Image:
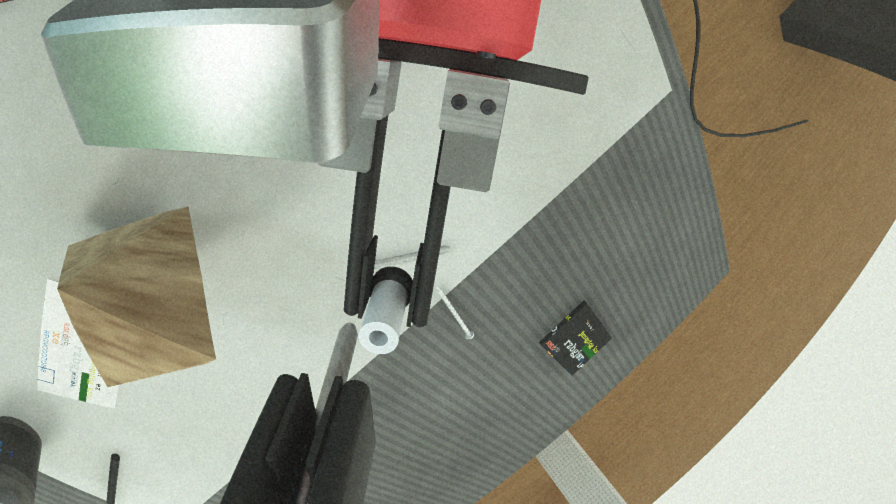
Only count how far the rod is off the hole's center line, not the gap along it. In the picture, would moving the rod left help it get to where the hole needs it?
No
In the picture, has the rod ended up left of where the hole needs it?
Yes
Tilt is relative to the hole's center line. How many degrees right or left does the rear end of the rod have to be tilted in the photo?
2.4° left.
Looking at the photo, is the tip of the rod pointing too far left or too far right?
It's pointing too far left.
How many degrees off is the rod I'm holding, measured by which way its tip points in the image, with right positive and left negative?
-2.4°
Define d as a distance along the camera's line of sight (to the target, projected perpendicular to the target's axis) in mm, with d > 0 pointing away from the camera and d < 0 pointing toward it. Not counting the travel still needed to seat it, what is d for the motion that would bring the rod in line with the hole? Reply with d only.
15.3
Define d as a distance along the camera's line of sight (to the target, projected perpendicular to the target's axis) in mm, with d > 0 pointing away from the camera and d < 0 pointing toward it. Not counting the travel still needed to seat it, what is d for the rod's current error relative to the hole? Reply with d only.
-15.3
